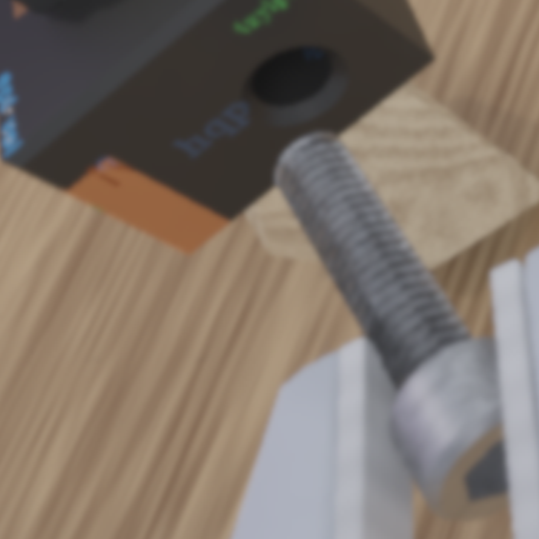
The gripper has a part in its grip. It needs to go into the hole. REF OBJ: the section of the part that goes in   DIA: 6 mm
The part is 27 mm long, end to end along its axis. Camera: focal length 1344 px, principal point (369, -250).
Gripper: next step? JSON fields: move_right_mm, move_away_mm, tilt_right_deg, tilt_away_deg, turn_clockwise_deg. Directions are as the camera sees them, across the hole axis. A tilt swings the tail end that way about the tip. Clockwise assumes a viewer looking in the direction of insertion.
{"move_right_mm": 0.8, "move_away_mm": 1.1, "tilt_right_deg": -10, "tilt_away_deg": 5, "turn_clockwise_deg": 0}
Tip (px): (310, 163)
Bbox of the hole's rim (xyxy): [254, 55, 336, 116]
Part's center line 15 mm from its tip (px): (403, 312)
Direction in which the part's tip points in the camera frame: [-0.44, -0.40, 0.80]
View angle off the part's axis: 48°
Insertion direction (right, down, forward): [-0.30, -0.53, 0.79]
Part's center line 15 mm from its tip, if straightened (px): (369, 341)
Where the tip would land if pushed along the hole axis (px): (282, 81)
